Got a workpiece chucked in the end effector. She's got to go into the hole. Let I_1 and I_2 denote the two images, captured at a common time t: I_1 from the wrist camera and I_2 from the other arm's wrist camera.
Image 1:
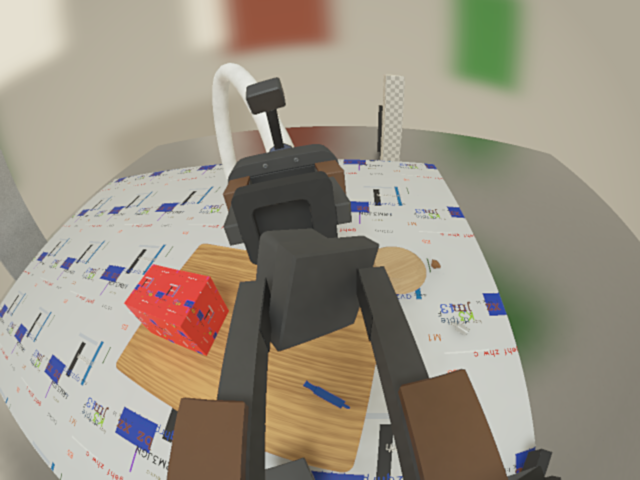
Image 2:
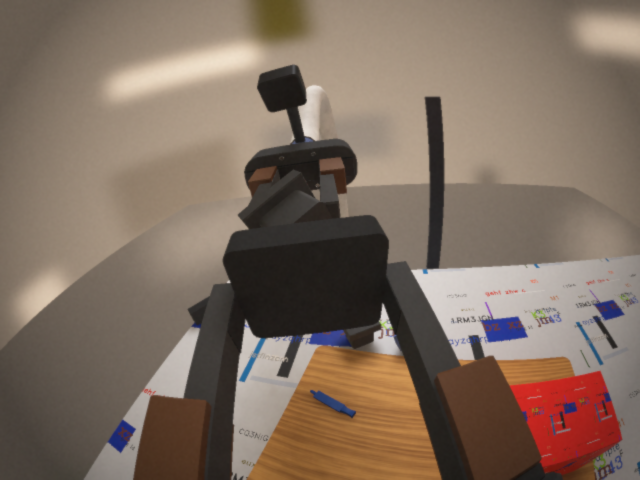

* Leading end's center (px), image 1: (285, 258)
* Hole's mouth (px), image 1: (285, 229)
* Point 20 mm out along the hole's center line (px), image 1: (286, 245)
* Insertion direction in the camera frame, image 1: [-0.15, -0.53, 0.83]
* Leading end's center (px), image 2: (312, 238)
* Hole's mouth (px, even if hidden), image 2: (314, 277)
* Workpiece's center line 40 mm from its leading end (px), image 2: (283, 217)
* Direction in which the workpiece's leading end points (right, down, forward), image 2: [0.54, 0.41, -0.73]
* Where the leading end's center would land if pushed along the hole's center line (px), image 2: (317, 276)
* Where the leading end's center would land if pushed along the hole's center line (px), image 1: (283, 229)

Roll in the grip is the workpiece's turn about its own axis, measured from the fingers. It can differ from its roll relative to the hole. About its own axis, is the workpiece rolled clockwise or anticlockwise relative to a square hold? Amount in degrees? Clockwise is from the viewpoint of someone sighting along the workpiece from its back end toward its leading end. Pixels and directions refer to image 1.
Clockwise, 19.9°

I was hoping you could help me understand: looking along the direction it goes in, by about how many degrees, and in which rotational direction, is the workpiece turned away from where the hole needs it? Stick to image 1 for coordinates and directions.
22.5° clockwise

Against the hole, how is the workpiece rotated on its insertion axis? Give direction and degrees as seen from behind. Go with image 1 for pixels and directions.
Clockwise 22.5°

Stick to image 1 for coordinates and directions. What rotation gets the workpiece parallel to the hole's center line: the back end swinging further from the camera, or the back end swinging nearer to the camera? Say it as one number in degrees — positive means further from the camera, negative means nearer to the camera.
2.7

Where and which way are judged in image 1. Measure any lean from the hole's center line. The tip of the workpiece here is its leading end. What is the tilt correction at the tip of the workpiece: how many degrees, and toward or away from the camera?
2.7° toward the camera

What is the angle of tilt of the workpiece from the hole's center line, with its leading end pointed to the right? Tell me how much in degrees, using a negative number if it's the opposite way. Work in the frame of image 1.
-27.9

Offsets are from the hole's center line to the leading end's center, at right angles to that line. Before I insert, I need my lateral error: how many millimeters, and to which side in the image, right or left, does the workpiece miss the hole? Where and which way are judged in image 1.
1.3 mm, left
